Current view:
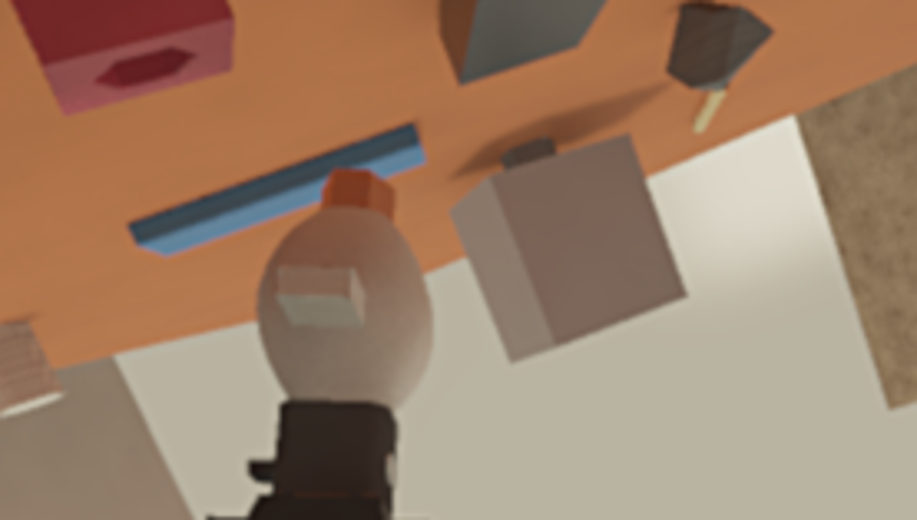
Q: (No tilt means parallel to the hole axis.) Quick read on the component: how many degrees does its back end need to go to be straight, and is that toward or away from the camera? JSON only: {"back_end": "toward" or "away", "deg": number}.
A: {"back_end": "away", "deg": 25}

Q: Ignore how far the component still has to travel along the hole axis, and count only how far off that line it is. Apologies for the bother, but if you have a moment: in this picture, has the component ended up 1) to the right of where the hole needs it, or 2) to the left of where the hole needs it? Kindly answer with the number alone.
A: 1

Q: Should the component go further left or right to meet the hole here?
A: left

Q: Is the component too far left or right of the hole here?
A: right

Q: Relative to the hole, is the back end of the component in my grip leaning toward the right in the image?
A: No

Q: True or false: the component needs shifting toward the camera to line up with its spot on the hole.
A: True

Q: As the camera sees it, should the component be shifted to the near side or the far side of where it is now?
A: the near side

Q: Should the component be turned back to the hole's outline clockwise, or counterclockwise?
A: clockwise
